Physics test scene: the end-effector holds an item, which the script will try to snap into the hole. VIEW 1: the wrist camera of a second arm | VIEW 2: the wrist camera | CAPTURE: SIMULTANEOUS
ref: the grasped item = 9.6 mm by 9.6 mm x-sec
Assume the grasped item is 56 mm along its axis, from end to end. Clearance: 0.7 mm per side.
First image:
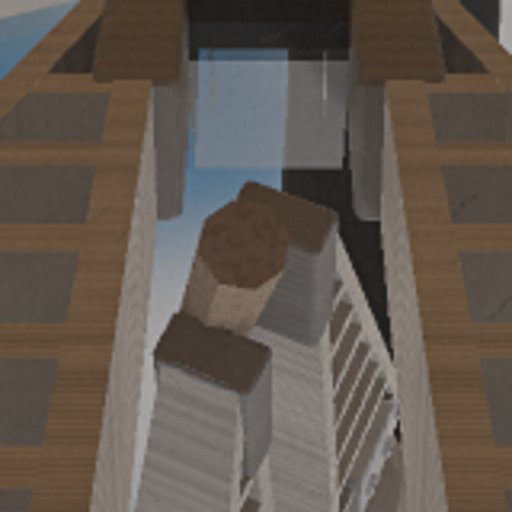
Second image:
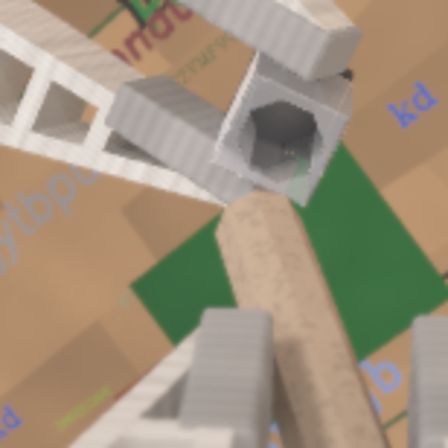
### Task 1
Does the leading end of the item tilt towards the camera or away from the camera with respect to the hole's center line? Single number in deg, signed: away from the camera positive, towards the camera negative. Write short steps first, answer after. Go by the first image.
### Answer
Leading end at (244, 244)
50 mm back along its center line: (214, 319)
If it were straight, that would be at (248, 446)
The difference has a component of 115.8 px away from the camera
At about 6.76 px/mm, that's 115.8 / 6.76 = 17.1 mm
Its back end leans asin(17.1 / 50) = 20° that way, so its leading end points towards the camera
Answer: -20
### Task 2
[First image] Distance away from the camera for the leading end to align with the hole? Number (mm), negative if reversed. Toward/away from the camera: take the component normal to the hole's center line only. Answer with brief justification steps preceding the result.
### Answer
The first image: leading end at (244, 244), hole at (268, 111)
The second image: leading end at (258, 226), hole at (280, 141)
Let g be the gap along the axis, d the offset away from the first image's camera, and s the offset to the right in the first image
s ≈ -2.7 mm
In the first image it looks 14.5 mm out along the axis: 0.59 g - 0.8 d - 0.01 s = 14.5
In the second image it looks -0.9 mm across the axis (right is positive): 0.96 d + 0.28 s = -0.9
Solving: g = 24.3 mm, d = -0.1 mm
Answer: 0.1
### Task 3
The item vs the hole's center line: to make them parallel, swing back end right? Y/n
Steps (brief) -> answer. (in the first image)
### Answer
Leading end at (244, 244)
50 mm back along its center line: (214, 319)
If it were straight, that would be at (248, 446)
The difference has a component of 34.1 px left
At about 7.38 px/mm, that's 34.1 / 7.38 = 4.6 mm
Its back end leans asin(4.6 / 50) = 5° that way, so its leading end points right
Answer: Yes
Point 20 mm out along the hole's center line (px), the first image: (268, 221)
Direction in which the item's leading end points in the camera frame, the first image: [0.10, -0.36, -0.93]
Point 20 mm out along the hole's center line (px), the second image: (271, 195)
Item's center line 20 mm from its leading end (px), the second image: (295, 330)
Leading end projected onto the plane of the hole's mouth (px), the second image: (270, 158)
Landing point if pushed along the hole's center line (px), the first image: (241, 113)
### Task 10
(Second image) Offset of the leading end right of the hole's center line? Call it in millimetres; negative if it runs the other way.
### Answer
-0.9
